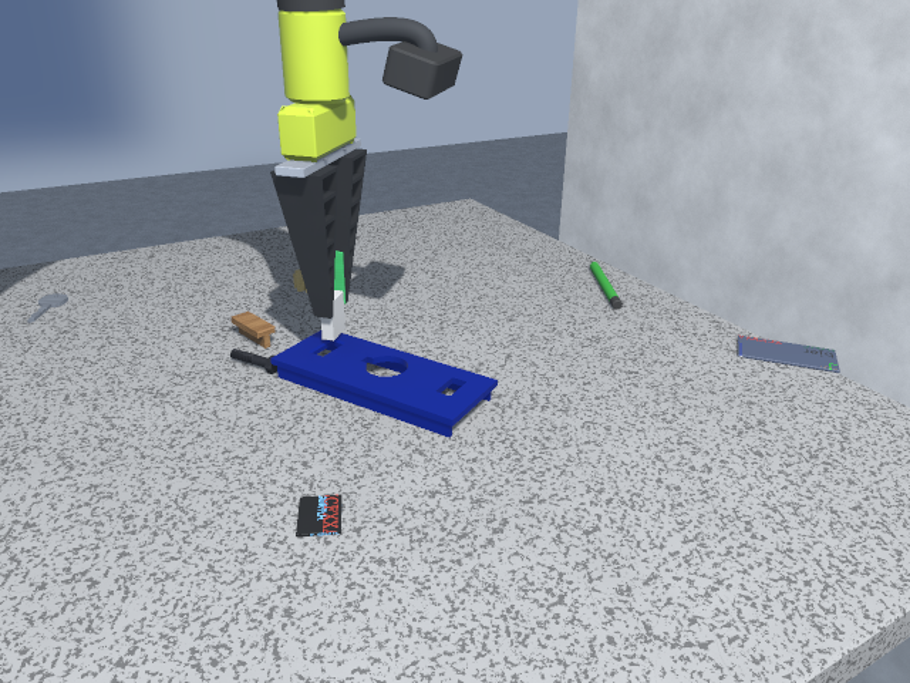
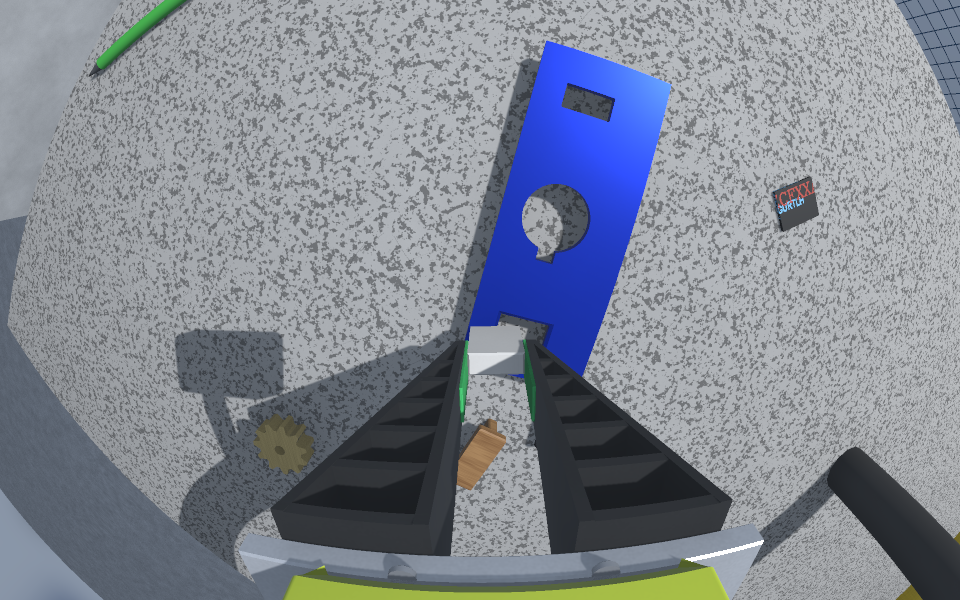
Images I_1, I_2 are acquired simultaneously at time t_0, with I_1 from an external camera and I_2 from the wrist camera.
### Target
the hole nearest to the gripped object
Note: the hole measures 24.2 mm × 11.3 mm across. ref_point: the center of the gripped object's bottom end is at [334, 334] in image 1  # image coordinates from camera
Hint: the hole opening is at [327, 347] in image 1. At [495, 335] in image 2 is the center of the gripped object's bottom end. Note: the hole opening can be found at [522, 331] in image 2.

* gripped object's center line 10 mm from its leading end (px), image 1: [333, 322]
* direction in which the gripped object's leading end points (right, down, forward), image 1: [-0.02, 0.89, 0.45]
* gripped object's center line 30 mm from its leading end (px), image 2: [496, 361]
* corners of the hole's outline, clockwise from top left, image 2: [501, 314], [550, 326], [543, 348], [494, 336]
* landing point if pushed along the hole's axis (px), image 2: [494, 331]
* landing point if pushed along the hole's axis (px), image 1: [334, 339]

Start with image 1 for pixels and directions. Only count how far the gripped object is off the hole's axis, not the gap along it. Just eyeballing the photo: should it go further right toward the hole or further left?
It should go further left.

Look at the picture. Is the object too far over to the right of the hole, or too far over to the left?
right

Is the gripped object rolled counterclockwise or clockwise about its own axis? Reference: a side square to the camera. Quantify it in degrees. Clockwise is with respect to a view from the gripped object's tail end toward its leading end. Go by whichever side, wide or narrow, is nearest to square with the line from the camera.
clockwise, 25 degrees

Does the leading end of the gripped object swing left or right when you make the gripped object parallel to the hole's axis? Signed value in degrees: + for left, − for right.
0

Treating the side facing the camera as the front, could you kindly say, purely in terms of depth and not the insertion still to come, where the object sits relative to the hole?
Behind it

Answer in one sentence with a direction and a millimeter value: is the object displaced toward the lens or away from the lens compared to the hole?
It is displaced 11.9 mm away from the lens.

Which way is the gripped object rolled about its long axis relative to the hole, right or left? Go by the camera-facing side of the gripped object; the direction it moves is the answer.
right

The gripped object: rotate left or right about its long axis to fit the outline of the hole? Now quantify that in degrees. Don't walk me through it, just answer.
left, 16 degrees

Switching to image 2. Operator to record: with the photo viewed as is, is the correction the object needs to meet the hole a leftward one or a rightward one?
Rightward

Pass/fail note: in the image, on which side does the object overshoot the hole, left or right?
Left
